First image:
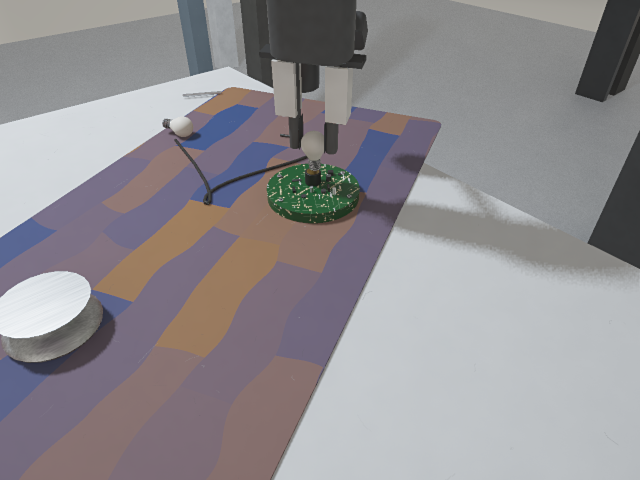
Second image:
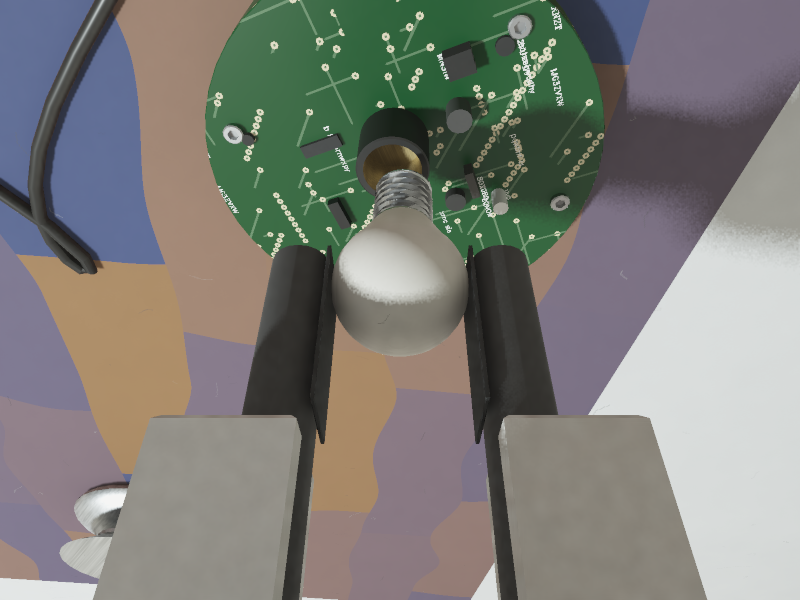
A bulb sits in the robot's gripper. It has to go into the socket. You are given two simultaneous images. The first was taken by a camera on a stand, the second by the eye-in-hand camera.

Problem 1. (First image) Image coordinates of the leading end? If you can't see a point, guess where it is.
[314, 167]
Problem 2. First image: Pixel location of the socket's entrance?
[312, 171]
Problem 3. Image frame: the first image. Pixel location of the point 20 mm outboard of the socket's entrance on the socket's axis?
[312, 155]
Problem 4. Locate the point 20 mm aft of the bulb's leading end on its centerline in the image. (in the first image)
[314, 152]
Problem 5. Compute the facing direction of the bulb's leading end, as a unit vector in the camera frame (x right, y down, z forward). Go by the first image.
[0.03, 0.72, 0.69]
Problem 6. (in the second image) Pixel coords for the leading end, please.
[403, 191]
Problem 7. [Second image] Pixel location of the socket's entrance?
[392, 171]
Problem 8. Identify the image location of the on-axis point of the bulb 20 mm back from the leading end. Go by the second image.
[401, 250]
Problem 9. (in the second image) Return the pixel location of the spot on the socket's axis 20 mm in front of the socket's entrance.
[389, 220]
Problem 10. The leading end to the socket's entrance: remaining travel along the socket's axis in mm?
6.2 mm
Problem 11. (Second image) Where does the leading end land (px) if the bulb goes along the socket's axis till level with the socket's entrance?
[404, 176]
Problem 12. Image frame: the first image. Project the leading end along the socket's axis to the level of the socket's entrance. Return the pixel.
[314, 172]
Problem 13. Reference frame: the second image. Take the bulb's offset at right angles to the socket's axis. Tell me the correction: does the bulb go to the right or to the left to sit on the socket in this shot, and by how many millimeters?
To the left, 2.9 millimeters
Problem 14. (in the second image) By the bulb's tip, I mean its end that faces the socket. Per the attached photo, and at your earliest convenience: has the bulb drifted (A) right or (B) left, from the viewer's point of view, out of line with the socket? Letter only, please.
A
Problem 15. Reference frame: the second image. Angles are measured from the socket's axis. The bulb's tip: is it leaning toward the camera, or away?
toward
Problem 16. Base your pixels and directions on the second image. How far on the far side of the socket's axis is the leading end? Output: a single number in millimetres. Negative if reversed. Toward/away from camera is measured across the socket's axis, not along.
+1.4
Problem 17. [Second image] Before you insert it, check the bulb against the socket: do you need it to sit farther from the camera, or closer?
Closer
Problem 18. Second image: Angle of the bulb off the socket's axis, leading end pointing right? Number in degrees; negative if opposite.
+0.3
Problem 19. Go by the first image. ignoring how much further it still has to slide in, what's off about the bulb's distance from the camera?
it's too close
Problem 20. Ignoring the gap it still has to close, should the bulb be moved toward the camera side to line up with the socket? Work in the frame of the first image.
No
